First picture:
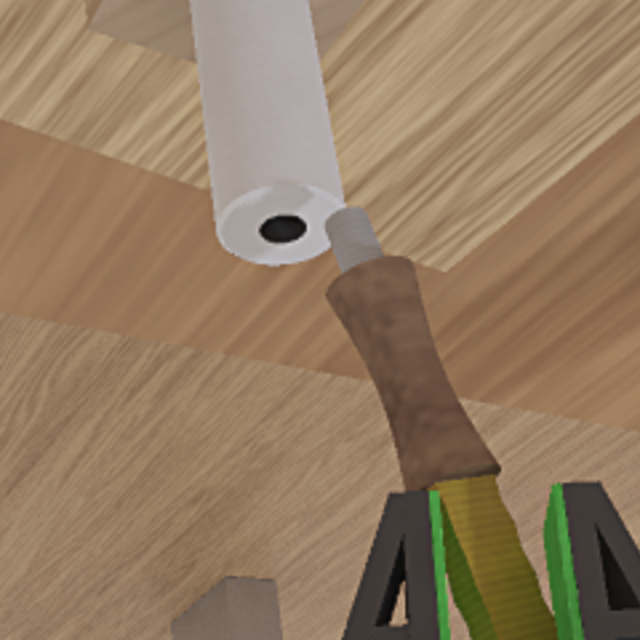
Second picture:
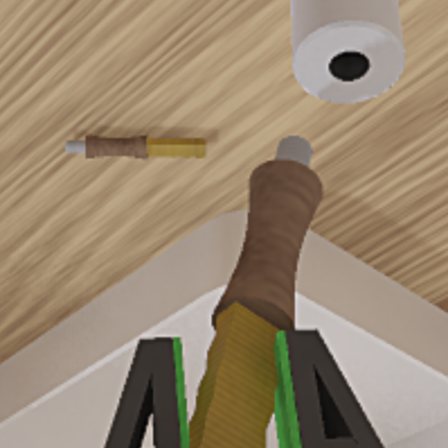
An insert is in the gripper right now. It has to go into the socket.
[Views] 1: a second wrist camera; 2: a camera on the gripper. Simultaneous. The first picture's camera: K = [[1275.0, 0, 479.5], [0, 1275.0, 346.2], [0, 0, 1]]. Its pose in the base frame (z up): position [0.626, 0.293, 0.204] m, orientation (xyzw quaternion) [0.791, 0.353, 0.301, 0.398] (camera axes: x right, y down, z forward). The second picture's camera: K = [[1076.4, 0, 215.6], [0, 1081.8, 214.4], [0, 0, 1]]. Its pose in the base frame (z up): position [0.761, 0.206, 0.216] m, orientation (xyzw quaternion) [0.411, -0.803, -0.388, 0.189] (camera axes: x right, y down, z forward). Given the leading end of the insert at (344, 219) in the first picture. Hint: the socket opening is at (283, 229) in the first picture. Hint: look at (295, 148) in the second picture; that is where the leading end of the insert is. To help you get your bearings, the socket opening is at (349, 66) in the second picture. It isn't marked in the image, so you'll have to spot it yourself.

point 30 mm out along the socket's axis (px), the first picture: (332, 559)
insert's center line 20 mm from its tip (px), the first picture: (437, 444)
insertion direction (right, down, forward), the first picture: [-0.20, -0.84, 0.50]
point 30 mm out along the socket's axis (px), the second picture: (372, 325)
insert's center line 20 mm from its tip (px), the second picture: (260, 295)
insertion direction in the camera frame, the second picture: [0.02, -0.78, 0.63]
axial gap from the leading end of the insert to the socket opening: 0.0049 m
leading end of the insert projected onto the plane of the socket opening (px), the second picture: (293, 113)
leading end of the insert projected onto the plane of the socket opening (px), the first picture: (336, 170)
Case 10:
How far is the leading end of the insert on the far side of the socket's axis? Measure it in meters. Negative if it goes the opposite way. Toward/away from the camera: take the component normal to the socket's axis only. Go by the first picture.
-0.0066
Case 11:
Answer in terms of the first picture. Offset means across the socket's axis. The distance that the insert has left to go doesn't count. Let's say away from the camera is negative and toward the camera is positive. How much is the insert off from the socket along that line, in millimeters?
+6.6 mm
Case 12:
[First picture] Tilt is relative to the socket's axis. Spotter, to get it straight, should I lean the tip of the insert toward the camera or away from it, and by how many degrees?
Away from the camera, 7.1°
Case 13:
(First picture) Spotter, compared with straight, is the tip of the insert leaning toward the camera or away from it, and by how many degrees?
Toward the camera, 7.1°
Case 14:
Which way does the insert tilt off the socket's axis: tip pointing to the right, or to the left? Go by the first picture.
left
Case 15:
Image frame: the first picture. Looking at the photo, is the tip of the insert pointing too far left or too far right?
It's pointing too far left.
